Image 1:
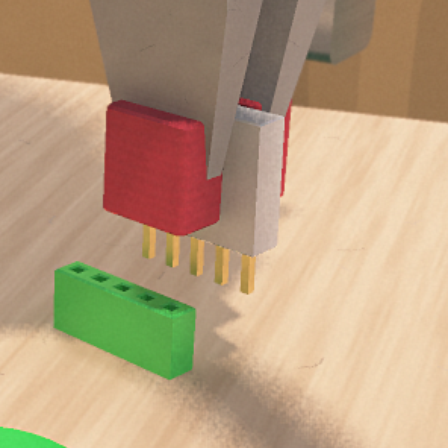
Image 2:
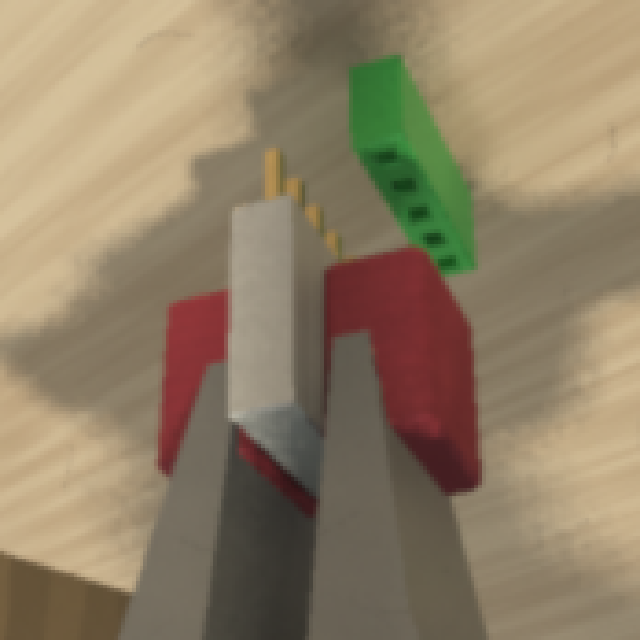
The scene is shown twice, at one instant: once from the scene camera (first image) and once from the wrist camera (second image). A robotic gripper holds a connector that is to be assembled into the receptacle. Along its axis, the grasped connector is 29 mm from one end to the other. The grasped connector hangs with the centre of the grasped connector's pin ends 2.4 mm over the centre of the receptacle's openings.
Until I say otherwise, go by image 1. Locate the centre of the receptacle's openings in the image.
(123, 287)
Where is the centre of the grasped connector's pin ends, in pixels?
(196, 273)
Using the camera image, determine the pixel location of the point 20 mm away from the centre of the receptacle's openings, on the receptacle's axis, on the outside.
(127, 174)
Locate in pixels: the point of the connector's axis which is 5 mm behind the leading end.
(197, 245)
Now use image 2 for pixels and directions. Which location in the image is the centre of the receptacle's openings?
(418, 214)
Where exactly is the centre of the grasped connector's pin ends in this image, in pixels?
(314, 210)
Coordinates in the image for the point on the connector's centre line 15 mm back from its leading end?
(317, 334)
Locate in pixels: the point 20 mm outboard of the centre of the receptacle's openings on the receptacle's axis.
(427, 377)
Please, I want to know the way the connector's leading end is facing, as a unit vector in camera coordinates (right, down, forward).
[-0.02, -0.87, 0.49]
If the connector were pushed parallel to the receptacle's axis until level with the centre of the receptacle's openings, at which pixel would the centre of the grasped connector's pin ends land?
(314, 192)
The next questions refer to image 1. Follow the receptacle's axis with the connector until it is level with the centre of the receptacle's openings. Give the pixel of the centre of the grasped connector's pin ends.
(195, 286)
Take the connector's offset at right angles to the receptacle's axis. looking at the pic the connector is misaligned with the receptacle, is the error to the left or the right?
to the right
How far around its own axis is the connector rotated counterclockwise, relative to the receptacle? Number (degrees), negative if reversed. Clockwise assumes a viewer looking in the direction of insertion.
0.0
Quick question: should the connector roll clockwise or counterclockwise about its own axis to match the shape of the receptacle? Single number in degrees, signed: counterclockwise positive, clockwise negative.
0.0
